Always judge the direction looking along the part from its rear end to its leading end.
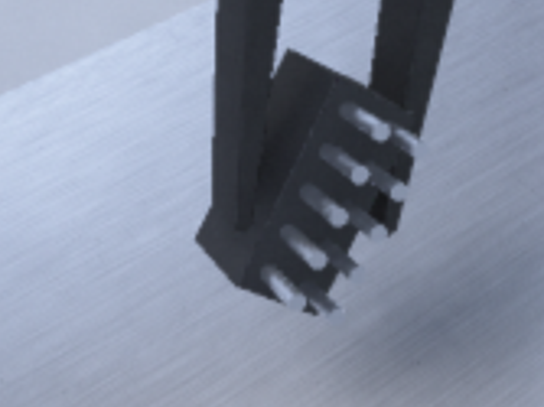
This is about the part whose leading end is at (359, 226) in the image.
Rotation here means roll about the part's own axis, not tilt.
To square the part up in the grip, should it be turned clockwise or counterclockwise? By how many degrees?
19° clockwise
